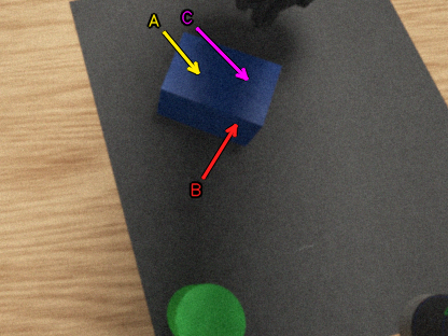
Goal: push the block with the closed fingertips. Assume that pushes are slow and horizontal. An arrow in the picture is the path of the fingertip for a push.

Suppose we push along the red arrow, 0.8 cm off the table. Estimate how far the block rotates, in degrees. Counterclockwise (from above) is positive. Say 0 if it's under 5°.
26
